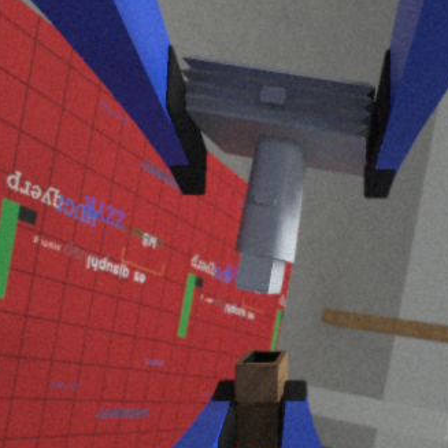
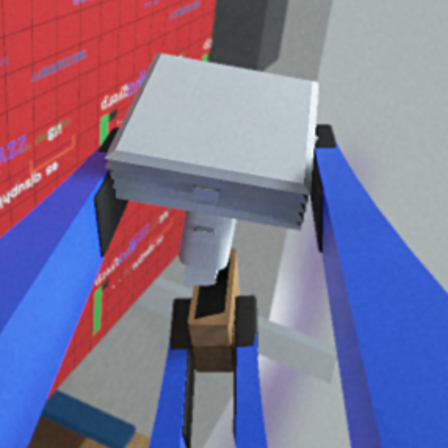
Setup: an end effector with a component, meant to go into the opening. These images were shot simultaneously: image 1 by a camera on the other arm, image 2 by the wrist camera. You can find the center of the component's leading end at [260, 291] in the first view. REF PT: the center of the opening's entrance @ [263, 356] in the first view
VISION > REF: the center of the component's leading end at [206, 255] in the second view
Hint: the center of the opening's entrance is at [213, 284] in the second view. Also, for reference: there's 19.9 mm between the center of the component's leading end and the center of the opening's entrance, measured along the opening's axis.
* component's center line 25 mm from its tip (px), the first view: [274, 202]
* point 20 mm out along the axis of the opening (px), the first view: [262, 290]
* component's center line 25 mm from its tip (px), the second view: [214, 193]
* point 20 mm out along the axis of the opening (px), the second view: [208, 240]
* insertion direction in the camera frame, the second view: [0.01, 0.80, 0.60]
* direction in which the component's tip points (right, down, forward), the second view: [-0.16, 0.79, 0.59]
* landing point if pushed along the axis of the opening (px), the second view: [211, 299]
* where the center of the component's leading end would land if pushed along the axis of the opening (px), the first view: [260, 359]
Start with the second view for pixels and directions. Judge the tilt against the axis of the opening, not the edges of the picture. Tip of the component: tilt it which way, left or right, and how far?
10° to the right
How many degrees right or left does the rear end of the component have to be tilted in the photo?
10° left.
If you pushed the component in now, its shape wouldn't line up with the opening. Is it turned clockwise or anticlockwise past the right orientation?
It's turned clockwise past it.
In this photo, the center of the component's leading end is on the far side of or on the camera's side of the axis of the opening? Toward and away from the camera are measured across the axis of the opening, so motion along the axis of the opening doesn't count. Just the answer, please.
camera's side
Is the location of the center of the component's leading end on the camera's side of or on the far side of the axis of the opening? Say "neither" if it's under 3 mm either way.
camera's side
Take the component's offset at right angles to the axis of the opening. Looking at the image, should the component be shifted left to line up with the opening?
No
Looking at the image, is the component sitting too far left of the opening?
Yes
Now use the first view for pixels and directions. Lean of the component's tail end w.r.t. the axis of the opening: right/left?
right
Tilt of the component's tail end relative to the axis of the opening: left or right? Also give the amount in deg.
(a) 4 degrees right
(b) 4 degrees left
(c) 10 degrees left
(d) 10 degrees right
d
